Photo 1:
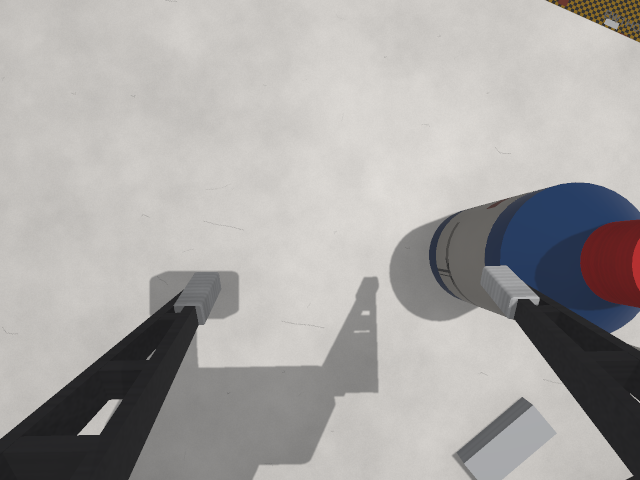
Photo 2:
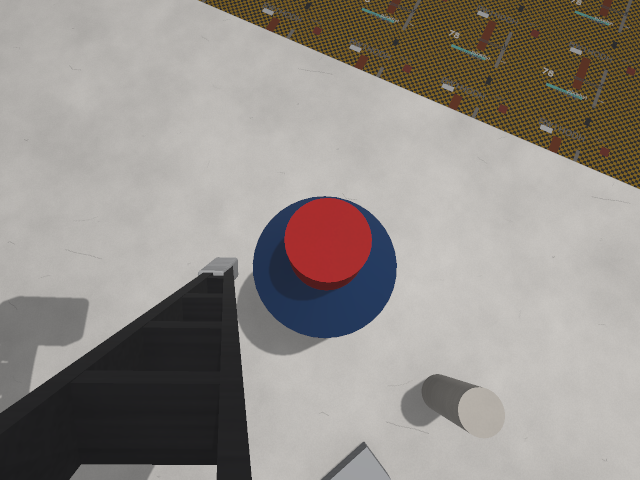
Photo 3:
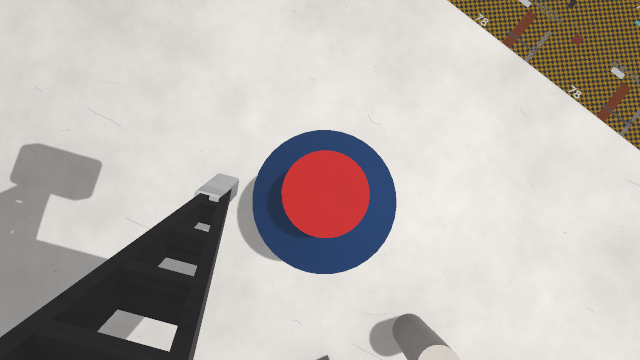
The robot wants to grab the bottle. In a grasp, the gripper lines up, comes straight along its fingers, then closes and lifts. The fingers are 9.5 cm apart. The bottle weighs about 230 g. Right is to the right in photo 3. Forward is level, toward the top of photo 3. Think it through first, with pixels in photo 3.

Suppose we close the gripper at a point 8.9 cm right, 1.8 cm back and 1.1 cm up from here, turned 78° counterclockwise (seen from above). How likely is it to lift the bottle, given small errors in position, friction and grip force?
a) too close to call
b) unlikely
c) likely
Open fingertips: (264, 315) and (378, 85)
Their height above the table: 11.7 cm
Way in: clear.
The fingers overlap it by 2.2 cm from their tips.
Width at the pads: 2.7 cm
Once gripped, the pads press on it head-on.
Weight: about 230 g
Center of mass: (323, 204)
The pads can hold that.
Answer: c
